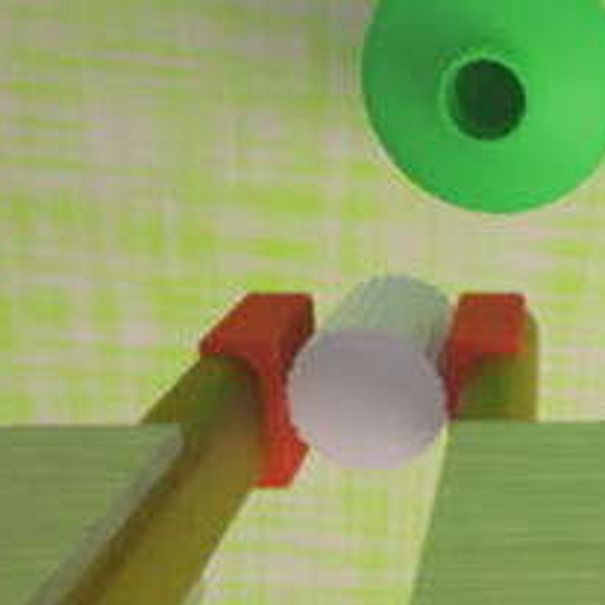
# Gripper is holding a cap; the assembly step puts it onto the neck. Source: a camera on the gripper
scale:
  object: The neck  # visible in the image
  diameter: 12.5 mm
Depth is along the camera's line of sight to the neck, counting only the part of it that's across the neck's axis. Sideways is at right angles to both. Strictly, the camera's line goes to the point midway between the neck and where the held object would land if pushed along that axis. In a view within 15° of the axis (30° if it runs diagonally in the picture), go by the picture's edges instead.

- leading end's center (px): x=398, y=339
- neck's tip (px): x=485, y=100
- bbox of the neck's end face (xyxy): [436, 50, 534, 150]
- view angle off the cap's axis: 23.2 degrees
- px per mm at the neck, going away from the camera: 7.8
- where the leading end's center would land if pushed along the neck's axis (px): x=402, y=331
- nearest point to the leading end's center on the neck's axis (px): x=483, y=103
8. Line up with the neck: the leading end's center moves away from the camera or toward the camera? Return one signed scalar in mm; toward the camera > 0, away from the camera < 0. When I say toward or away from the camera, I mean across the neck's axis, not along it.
34
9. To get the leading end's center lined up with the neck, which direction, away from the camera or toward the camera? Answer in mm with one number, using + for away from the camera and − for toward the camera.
-34
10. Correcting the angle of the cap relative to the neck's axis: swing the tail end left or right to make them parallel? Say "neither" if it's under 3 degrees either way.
neither
